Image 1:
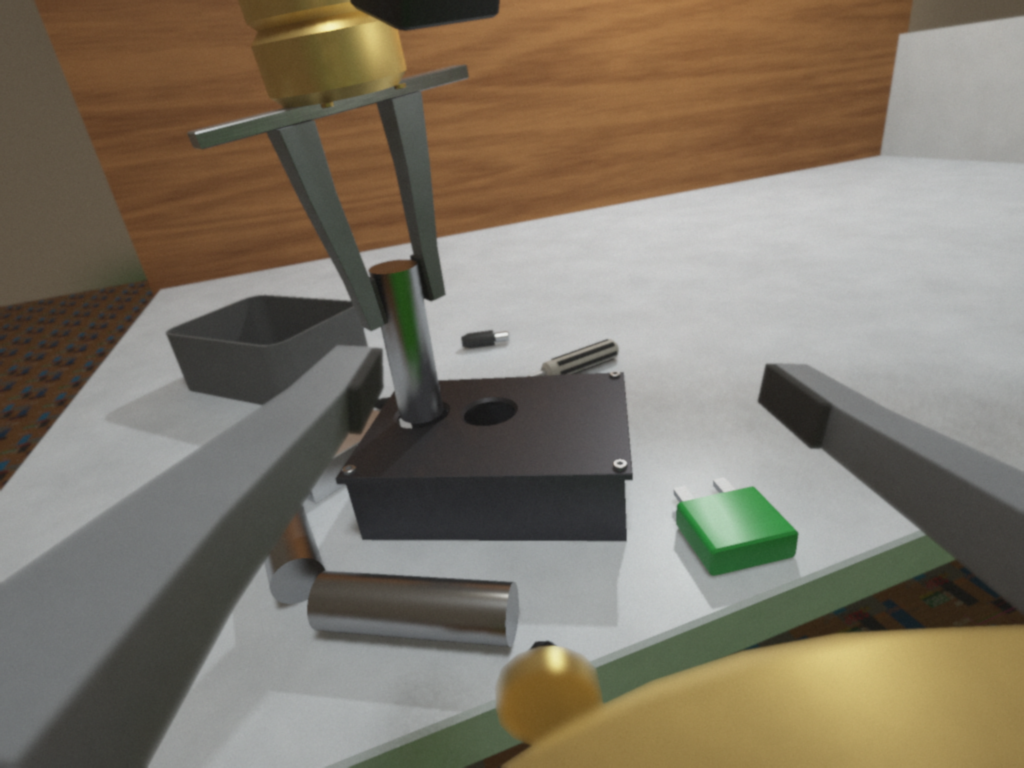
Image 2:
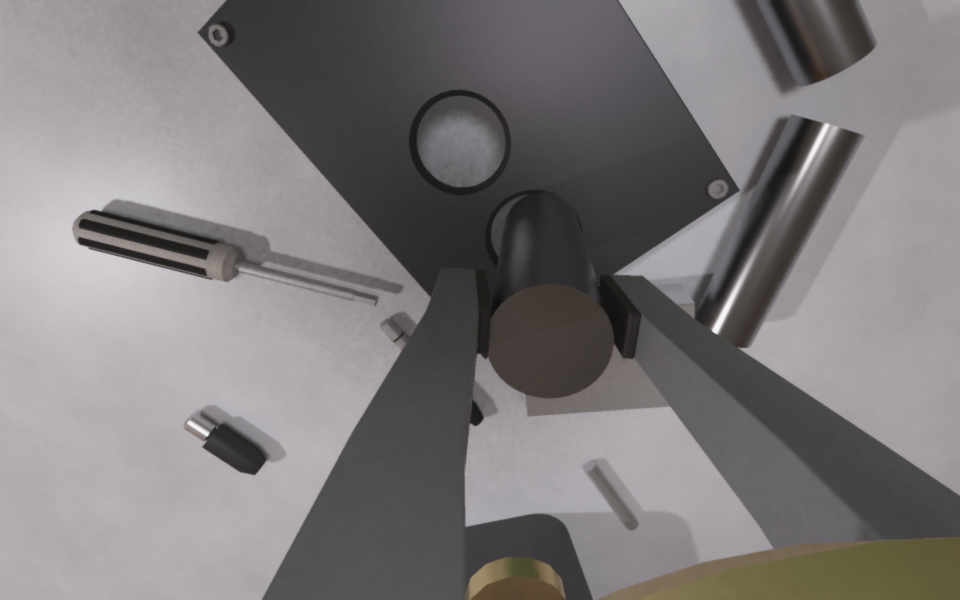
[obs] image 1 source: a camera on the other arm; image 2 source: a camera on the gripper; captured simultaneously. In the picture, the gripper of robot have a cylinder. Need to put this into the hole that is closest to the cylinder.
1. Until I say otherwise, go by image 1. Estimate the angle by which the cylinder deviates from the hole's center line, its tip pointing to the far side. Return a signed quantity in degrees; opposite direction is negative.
1
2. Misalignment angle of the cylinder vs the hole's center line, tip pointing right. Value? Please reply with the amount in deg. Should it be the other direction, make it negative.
-1
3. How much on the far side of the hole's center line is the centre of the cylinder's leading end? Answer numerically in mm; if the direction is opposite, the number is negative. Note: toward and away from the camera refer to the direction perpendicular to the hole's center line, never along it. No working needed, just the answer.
-4.8
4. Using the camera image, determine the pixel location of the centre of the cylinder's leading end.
(421, 412)
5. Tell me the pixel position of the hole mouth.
(422, 413)
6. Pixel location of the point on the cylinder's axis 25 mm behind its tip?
(414, 373)
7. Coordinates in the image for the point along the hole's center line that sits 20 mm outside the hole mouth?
(415, 382)
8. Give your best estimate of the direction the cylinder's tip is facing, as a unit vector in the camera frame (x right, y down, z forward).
[0.10, 0.88, 0.46]
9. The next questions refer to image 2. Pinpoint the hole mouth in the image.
(533, 238)
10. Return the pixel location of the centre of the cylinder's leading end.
(541, 229)
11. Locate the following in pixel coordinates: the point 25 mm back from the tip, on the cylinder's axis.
(542, 251)
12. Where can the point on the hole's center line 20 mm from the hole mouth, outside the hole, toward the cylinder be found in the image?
(533, 257)
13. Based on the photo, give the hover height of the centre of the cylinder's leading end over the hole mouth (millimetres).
3.3 mm
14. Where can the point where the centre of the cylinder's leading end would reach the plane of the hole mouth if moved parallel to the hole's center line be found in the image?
(540, 226)
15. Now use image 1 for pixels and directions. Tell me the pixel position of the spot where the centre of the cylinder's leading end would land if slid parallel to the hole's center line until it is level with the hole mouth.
(422, 417)
